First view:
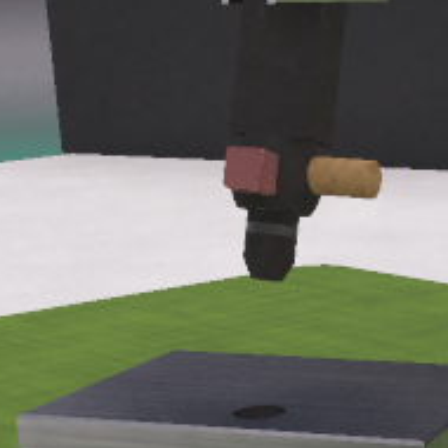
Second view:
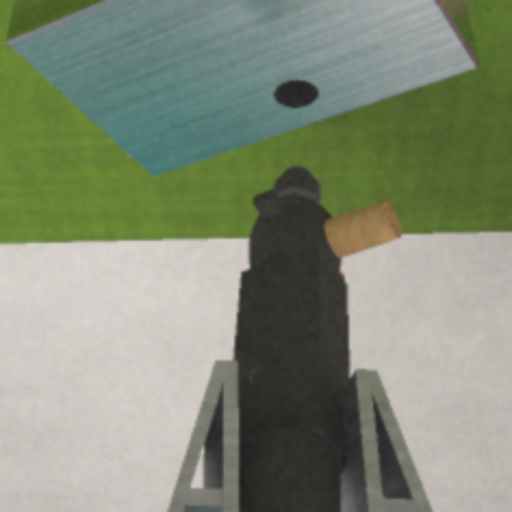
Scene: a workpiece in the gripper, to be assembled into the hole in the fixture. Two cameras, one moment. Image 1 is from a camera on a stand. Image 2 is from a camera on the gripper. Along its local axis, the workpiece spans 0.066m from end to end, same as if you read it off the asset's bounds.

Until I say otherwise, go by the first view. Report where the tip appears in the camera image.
(266,280)
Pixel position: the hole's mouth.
(259,412)
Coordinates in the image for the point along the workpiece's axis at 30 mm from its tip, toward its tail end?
(287,76)
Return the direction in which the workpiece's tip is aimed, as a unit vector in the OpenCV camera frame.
[-0.11, 0.99, 0.04]
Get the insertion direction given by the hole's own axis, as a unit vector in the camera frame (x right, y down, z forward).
[0.02, 0.96, 0.27]
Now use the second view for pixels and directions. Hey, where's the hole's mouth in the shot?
(296,94)
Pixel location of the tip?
(297,177)
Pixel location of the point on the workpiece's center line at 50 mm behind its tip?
(288,476)
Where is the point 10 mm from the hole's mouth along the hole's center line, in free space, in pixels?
(298,141)
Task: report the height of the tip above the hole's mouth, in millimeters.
19.2 mm
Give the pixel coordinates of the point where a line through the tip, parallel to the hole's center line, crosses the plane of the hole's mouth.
(292,81)
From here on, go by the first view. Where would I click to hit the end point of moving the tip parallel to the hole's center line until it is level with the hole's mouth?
(276,406)
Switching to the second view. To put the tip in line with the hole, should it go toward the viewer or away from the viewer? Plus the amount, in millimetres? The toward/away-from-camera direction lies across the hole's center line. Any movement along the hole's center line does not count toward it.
Away, 3.6 mm
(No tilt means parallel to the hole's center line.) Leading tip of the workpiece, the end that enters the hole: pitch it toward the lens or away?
Toward the lens
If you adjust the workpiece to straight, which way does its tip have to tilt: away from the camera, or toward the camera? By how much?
Toward the camera, 14.9 degrees
